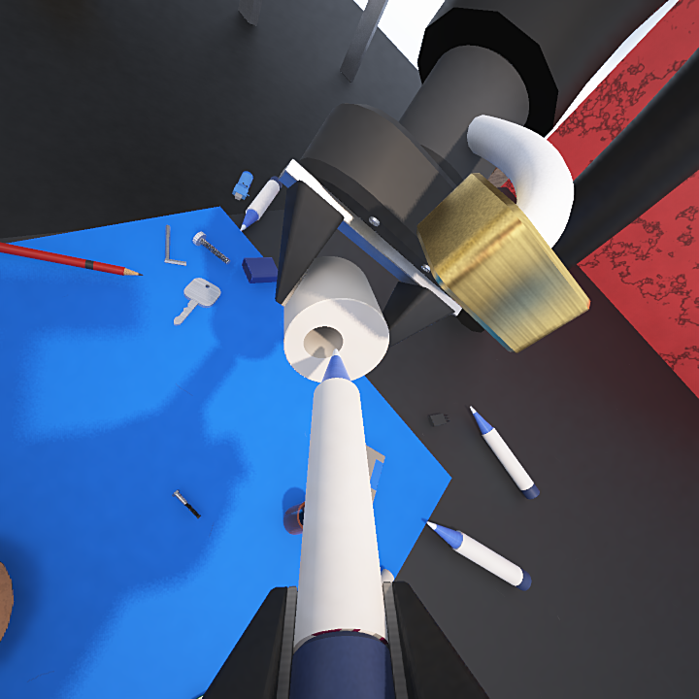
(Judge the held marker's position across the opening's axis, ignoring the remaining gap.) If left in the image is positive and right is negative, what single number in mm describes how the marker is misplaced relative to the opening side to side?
-4.9 mm
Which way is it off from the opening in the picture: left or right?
Right
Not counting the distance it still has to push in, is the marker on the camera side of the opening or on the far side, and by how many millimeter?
On the far side, 2.8 mm.
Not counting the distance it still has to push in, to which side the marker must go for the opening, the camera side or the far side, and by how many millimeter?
To the camera side, 2.8 mm.
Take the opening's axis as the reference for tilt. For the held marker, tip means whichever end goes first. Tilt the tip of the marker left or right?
Left
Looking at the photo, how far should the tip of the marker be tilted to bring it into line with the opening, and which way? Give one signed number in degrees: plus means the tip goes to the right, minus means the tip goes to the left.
-5°
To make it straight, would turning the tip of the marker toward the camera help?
Yes
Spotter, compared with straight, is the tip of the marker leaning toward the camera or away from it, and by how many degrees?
Away from the camera, 9°
